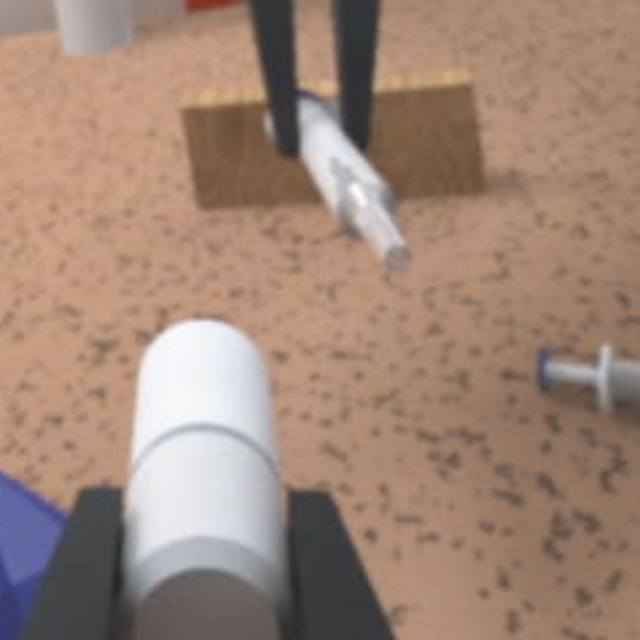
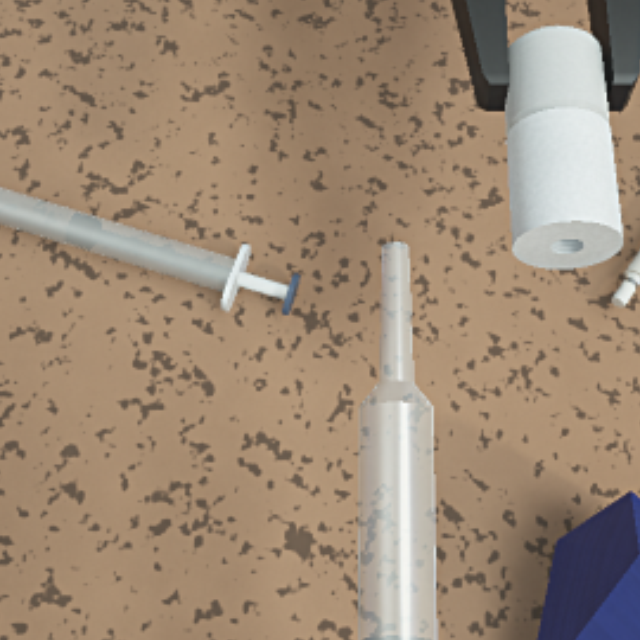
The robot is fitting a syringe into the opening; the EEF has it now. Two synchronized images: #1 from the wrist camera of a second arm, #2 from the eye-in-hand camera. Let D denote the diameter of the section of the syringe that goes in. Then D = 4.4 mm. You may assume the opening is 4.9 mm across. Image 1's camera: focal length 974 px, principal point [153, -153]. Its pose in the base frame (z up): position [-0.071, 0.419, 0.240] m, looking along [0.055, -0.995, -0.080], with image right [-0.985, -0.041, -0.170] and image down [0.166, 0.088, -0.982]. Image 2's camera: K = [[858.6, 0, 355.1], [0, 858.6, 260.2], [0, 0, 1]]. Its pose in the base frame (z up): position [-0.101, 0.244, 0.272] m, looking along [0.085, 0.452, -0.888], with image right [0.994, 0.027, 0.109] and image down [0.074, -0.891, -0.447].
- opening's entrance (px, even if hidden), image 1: [203, 382]
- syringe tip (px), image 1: [397, 258]
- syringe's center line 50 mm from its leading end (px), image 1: [337, 168]
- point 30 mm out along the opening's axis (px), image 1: [202, 264]
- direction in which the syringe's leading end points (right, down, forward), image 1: [-0.03, -0.09, -0.99]
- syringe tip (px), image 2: [395, 246]
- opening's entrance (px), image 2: [567, 246]
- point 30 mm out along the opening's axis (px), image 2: [584, 448]
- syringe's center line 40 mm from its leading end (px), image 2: [396, 566]
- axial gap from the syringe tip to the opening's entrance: 7 mm
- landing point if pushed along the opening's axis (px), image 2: [396, 202]
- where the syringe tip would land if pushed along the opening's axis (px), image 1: [408, 284]

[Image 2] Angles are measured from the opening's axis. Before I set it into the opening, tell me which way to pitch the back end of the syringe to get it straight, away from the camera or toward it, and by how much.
Toward the camera by 9°

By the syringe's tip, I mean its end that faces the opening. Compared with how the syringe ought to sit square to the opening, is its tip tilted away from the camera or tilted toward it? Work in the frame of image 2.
Toward it

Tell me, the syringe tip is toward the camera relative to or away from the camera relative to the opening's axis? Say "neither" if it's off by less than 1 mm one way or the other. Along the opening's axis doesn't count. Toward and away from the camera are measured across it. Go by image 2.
toward

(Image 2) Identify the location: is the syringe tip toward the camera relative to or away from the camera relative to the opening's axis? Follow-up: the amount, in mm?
toward, 15 mm
